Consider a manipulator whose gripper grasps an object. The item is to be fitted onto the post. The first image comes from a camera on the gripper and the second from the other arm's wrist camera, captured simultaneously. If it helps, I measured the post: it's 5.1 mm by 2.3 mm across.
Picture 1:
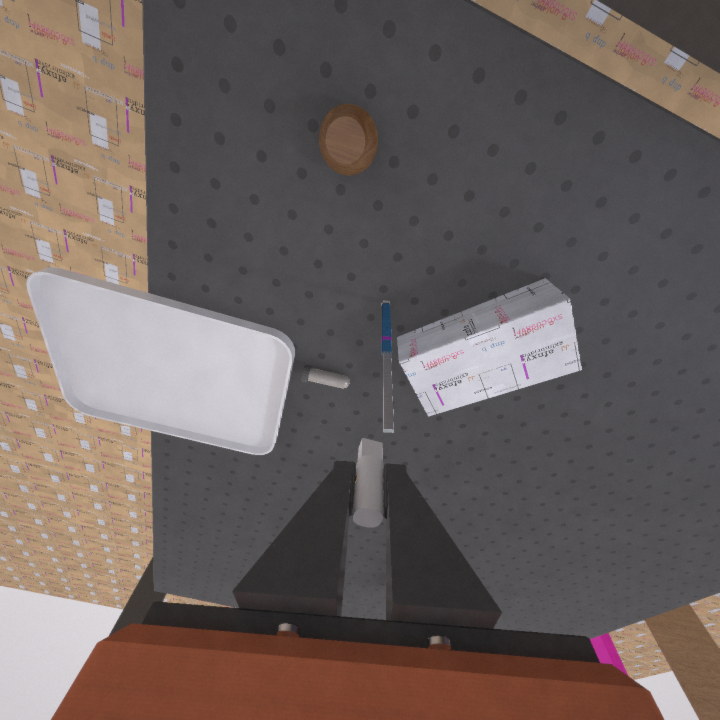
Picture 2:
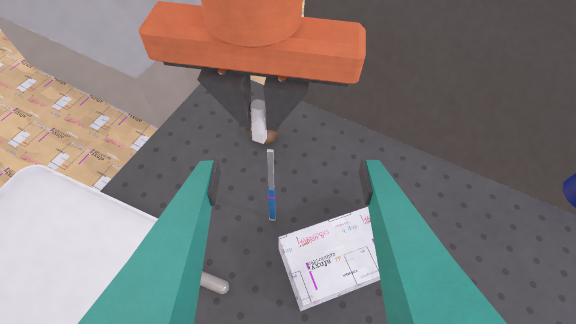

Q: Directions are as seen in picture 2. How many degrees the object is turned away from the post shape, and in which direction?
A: 15° clockwise

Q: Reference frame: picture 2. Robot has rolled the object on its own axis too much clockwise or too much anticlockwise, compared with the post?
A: clockwise

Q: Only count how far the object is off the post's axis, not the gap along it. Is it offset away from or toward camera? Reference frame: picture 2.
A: Away

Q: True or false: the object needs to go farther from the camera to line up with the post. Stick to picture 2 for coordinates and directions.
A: False

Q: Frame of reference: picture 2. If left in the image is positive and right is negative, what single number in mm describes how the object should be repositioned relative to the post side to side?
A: -7 mm

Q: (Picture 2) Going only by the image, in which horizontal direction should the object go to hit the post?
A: Rightward

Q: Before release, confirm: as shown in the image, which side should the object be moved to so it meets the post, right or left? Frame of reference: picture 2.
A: Right

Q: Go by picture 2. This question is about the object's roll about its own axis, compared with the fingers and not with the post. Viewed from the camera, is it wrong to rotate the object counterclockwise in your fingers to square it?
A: No

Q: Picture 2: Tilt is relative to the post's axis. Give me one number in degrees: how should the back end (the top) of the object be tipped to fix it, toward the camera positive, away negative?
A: +7°

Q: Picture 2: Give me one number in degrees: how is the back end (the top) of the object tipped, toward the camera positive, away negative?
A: -7°

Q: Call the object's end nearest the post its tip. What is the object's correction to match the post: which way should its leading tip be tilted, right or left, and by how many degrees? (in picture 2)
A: Right, 2 degrees

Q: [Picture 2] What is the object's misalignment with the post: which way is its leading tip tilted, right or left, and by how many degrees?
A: Left, 2 degrees

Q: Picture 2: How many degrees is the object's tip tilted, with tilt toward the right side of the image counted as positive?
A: -2°
